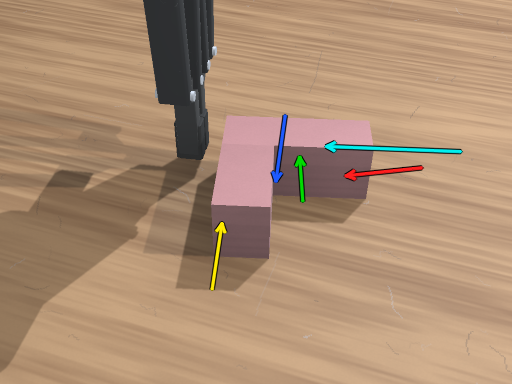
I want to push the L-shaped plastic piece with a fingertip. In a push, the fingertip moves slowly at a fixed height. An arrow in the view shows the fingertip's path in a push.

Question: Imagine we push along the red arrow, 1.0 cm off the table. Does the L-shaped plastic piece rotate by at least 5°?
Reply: No.
